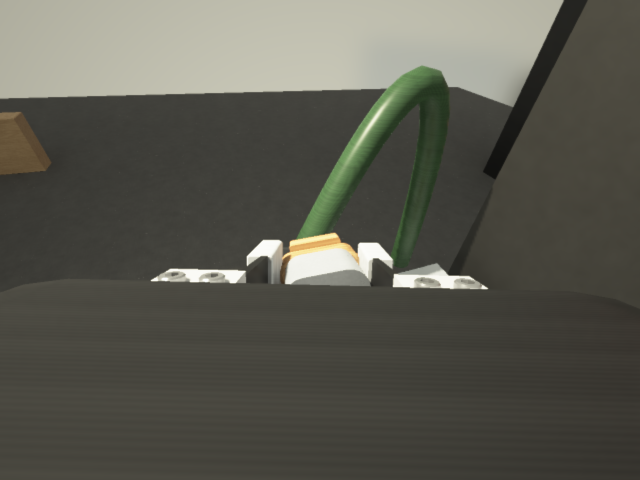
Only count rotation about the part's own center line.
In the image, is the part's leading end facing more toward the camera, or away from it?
Away

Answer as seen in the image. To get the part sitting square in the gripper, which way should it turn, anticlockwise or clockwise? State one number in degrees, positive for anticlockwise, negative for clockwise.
-11

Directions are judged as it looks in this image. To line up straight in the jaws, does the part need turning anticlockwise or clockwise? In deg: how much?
Clockwise, 11°
